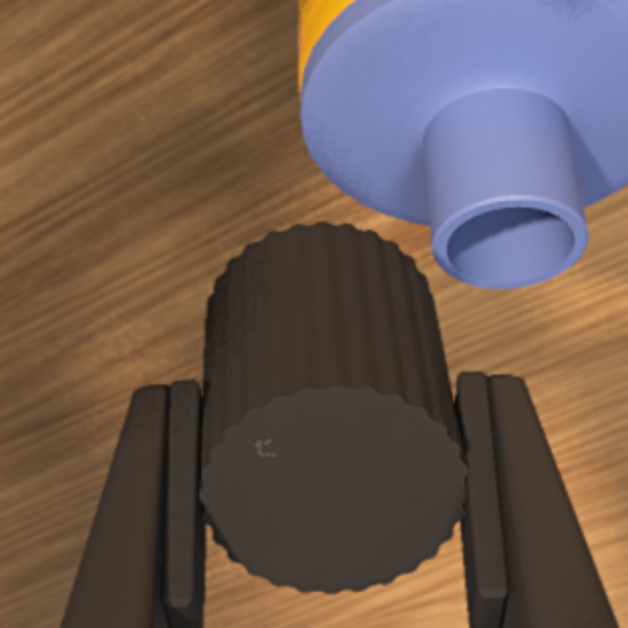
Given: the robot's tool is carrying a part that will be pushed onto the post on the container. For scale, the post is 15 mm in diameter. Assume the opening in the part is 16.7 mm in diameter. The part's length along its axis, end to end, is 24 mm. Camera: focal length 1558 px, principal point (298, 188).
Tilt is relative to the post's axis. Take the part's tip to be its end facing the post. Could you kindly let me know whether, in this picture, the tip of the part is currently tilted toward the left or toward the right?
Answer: The tip is tilted toward the left.
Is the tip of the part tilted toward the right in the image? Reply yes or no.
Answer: no
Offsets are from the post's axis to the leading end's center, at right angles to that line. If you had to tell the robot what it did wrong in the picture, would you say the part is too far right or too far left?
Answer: I'd say it's too far left.
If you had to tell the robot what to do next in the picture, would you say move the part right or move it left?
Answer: I'd say move it right.
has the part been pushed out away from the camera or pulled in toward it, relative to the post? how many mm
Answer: pulled in toward the camera, 3.6 mm
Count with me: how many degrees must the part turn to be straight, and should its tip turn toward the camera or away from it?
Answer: 21.7 degrees, toward the camera.
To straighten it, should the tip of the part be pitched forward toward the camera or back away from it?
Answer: The tip should be pitched forward toward the camera.
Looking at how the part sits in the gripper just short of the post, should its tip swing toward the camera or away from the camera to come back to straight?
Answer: Its tip should swing 21.7° toward the camera.
